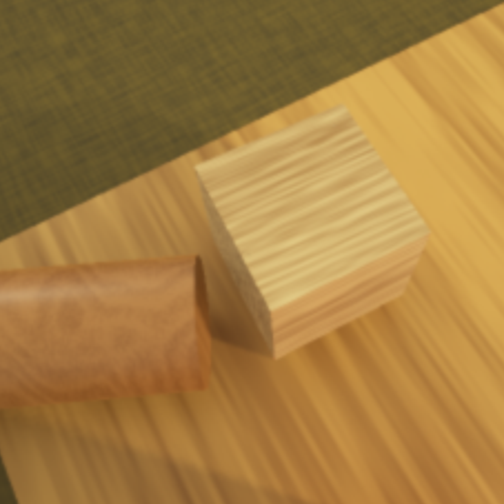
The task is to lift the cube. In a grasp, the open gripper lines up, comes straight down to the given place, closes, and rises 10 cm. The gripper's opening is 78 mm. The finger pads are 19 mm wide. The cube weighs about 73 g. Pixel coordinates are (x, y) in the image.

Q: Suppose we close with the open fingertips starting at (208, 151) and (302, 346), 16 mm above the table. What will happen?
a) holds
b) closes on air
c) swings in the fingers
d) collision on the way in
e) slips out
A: a
